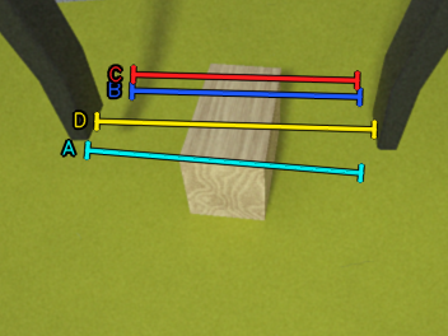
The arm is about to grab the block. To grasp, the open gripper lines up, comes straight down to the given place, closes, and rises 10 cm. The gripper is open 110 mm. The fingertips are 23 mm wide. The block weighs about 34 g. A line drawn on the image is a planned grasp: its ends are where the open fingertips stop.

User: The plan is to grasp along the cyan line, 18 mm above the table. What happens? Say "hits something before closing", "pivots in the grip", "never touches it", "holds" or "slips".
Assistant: holds
